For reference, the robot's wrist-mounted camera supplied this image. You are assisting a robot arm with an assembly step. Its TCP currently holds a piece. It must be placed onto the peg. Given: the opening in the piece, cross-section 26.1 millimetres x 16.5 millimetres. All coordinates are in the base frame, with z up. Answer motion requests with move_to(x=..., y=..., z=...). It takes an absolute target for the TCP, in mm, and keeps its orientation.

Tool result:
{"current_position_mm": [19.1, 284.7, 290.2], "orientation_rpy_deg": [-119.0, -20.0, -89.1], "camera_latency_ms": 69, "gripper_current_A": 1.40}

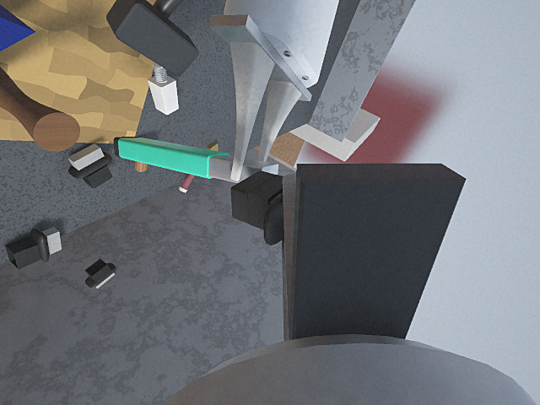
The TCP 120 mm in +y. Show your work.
Now at [19.1, 284.7, 290.2]
Move by [0.0, 120.0, 0.0]
x: 19.1 + 0.0 = 19.1
y: 284.7 + 120.0 = 404.7
z: 290.2 + 0.0 = 290.2
Answer: move_to(x=19.1, y=404.7, z=290.2)
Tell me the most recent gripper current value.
1.40 A
